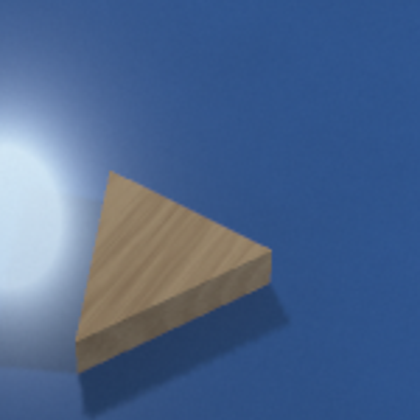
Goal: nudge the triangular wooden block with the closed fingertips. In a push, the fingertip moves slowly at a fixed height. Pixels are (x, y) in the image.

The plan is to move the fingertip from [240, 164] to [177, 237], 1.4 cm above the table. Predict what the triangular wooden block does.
It slides along with almost no turn.
